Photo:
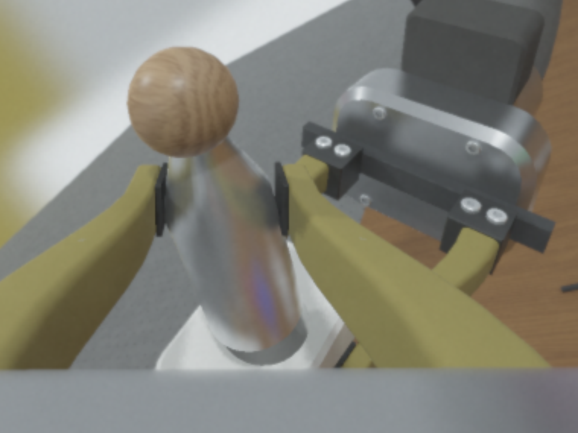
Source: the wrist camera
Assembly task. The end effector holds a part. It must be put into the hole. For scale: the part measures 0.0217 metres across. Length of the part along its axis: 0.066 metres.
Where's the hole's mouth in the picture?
(263, 319)
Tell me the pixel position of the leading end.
(254, 307)
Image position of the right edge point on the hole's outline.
(308, 314)
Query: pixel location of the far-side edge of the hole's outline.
(258, 279)
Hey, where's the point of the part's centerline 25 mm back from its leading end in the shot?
(227, 228)
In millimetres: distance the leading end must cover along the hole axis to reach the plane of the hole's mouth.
11 mm
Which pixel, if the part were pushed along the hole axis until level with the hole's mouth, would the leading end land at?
(258, 332)
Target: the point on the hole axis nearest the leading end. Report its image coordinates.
(260, 294)
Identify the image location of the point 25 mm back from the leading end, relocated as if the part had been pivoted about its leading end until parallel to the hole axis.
(245, 237)
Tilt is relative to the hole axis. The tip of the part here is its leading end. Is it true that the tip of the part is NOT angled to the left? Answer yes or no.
yes
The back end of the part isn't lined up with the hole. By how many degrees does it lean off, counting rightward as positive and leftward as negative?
-7.9°
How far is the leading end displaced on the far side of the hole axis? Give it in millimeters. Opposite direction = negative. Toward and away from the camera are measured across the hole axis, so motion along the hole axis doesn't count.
-3
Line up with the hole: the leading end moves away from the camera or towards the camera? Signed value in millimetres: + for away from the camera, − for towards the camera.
+3
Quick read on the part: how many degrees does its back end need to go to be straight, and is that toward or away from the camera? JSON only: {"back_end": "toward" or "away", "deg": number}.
{"back_end": "toward", "deg": 6.9}
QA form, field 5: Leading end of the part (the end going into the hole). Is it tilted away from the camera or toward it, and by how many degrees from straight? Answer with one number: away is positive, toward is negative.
-6.9°
